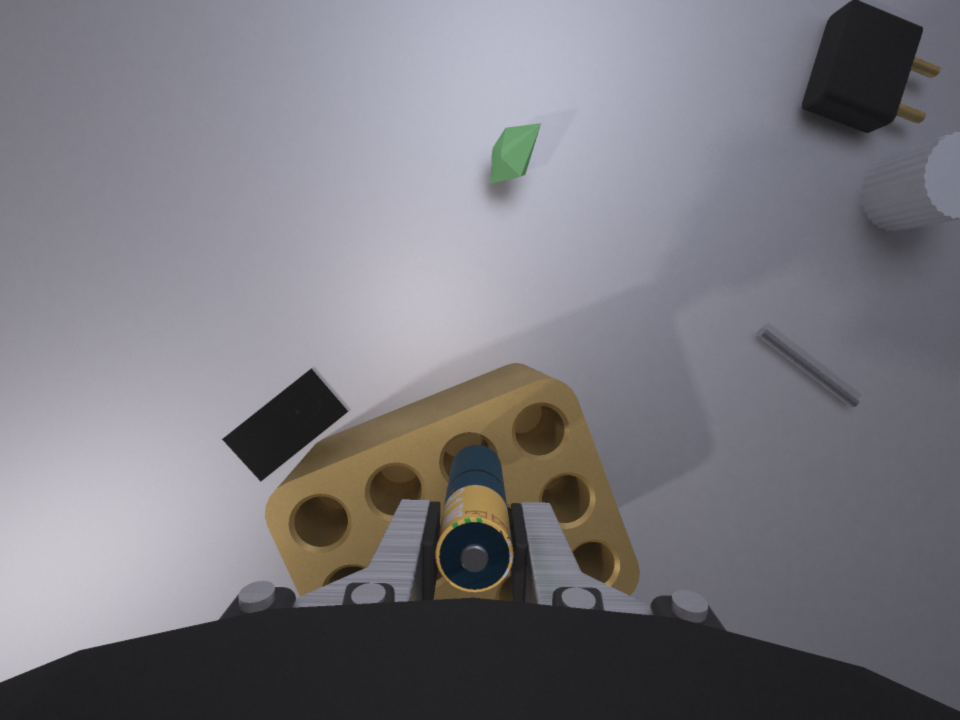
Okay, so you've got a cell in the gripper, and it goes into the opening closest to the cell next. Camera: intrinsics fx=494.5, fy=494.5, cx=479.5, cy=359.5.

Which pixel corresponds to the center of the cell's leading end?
[476, 469]
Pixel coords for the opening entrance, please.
[469, 461]
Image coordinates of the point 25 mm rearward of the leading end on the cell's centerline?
[475, 503]
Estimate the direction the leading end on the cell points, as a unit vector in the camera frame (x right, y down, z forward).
[0.00, -0.10, 1.00]
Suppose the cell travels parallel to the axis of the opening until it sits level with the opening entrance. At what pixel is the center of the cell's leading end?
[473, 460]
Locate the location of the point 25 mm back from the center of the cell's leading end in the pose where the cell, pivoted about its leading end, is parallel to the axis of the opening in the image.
[487, 501]
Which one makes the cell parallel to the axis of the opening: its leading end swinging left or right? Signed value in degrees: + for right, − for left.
-6
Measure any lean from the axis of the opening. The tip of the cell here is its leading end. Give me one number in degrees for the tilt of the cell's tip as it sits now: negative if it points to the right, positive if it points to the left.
-6°
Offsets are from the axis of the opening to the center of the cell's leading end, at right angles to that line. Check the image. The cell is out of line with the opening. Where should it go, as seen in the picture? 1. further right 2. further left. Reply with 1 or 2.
2
